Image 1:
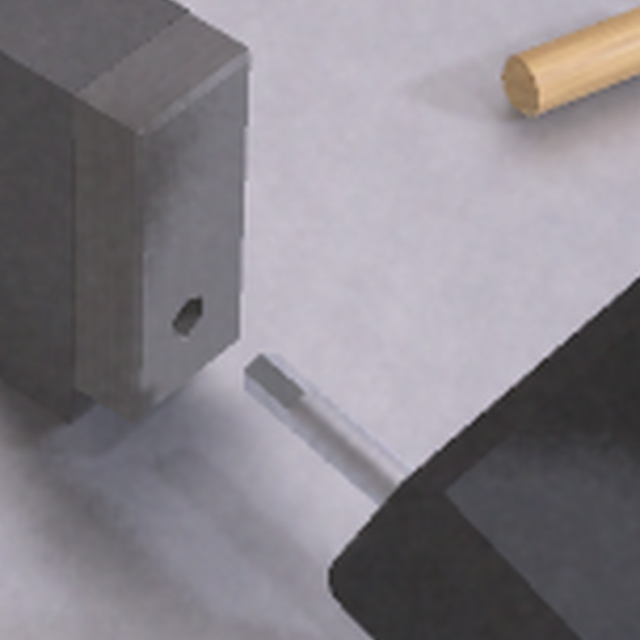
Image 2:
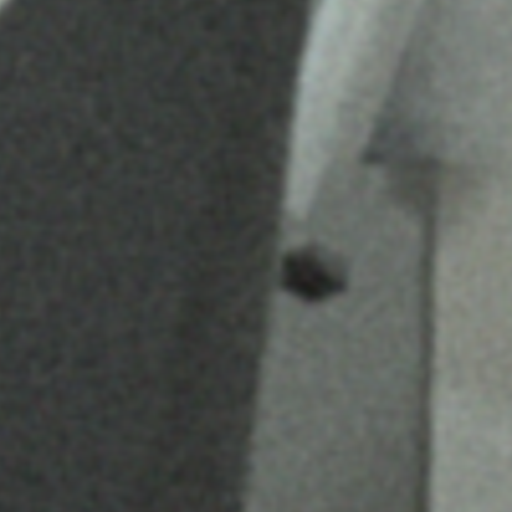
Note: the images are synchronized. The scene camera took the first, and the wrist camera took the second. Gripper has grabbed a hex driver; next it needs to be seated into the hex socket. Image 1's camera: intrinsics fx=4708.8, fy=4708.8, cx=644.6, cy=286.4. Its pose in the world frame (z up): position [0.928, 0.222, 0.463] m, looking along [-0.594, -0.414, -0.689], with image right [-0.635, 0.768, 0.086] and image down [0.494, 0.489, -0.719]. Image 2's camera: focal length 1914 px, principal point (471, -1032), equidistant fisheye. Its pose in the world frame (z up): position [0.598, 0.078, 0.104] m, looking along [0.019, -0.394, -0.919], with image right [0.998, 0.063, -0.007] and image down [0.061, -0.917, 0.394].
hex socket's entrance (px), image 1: (188, 319)
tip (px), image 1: (258, 369)
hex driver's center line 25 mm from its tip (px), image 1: (378, 473)
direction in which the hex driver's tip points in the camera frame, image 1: [-0.67, -0.53, 0.52]
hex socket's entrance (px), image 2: (315, 270)
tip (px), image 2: (306, 191)
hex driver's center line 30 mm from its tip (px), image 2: (367, 11)
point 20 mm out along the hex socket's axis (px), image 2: (305, 162)
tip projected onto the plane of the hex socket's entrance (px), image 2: (311, 255)
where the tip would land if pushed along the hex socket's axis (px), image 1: (190, 326)

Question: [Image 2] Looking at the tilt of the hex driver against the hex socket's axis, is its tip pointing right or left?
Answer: left

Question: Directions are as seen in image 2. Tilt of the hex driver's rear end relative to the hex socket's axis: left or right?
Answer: right

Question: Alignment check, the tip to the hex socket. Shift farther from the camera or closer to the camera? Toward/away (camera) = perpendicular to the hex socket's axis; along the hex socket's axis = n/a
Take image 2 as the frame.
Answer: closer

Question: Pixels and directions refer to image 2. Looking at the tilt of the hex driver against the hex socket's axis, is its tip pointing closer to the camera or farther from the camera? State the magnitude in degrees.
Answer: farther, 3°
